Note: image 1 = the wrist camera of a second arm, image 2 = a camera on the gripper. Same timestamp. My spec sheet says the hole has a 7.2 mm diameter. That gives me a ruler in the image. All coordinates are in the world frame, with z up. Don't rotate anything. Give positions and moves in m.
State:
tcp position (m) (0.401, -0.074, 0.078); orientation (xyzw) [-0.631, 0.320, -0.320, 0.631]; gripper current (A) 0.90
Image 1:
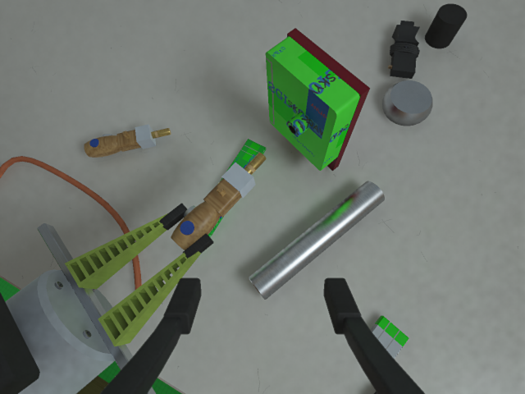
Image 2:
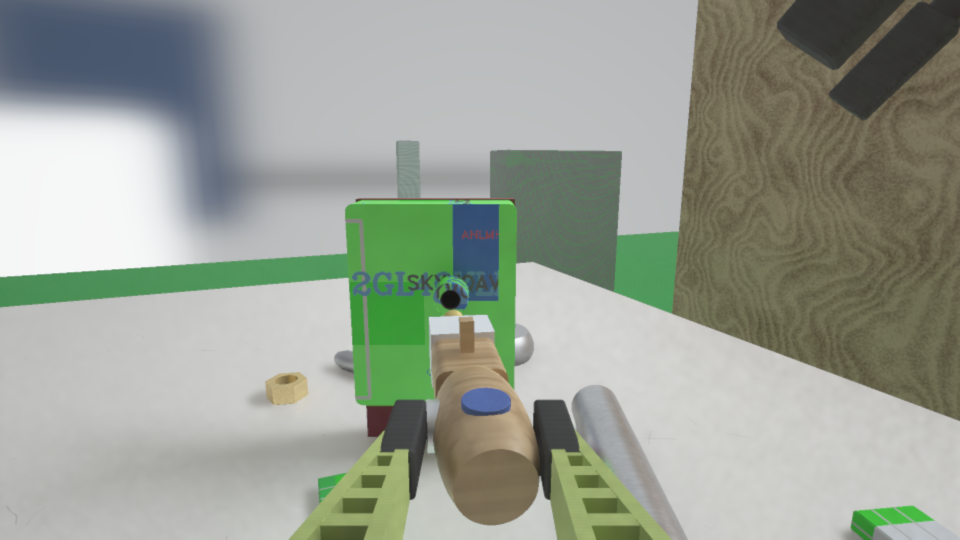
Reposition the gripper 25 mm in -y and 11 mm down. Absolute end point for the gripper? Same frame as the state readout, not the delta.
(0.401, -0.099, 0.067)
